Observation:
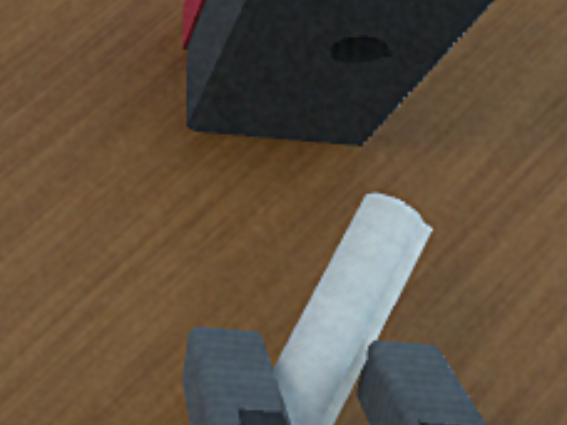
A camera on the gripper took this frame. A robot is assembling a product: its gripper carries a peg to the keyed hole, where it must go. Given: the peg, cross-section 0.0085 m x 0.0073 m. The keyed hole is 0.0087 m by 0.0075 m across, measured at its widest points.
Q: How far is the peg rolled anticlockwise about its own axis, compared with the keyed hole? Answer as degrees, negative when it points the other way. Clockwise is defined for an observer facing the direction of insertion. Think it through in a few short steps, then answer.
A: Across its leading end, its midline runs from (363, 190) to (426, 226)
Matched to the keyed hole, that would run from (363, 190) to (425, 226)
So it's rolled about 2° anticlockwise
Answer: 2
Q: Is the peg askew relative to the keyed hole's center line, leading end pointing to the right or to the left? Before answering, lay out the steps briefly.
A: Leading end at (394, 208)
20 mm back along its center line: (319, 352)
If it were straight, that would be at (407, 376)
The difference has a component of 86.8 px to the left
At about 9.11 px/mm, that's 86.8 / 9.11 = 9.5 mm
Its back end leans asin(9.5 / 20) = 28° that way, so its leading end points to the right
Answer: Right
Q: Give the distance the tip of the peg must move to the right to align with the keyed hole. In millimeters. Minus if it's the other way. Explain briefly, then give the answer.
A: Leading end at (394, 208), keyed hole at (357, 50)
Gap along the axis ≈ 21.7 mm
Pushed straight in, it lands at (382, 50)
Its miss has a component of 24.3 px to the right
Scale that way ≈ 8.04 px/mm
Offset = 24.3 / 8.04 = 3.0 mm
Answer: -3.0
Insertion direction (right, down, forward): [0.07, -0.91, 0.42]
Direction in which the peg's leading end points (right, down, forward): [0.52, -0.81, 0.26]
